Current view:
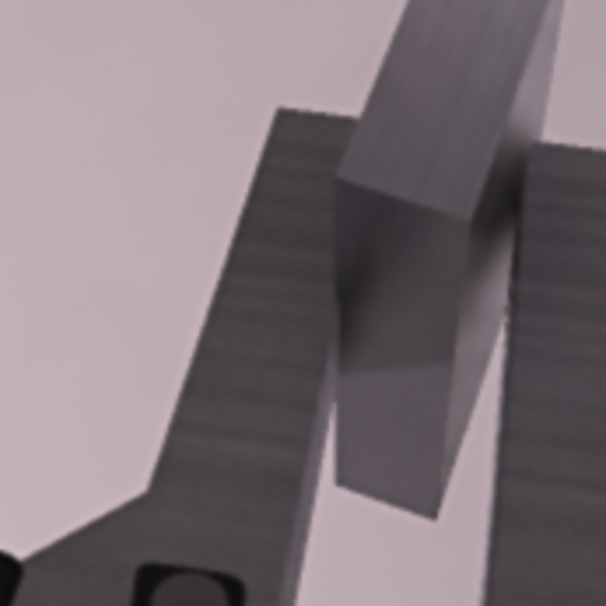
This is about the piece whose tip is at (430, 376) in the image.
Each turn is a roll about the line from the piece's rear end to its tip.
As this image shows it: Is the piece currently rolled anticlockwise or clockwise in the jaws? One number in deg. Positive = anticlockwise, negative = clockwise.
-12
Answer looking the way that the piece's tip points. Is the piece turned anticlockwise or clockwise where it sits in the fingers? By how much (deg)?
Clockwise, 12°
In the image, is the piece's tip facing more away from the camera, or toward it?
Away
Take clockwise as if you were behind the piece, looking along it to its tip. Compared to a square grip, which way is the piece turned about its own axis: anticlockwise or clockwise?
Clockwise
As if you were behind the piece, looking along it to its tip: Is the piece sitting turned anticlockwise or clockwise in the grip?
Clockwise
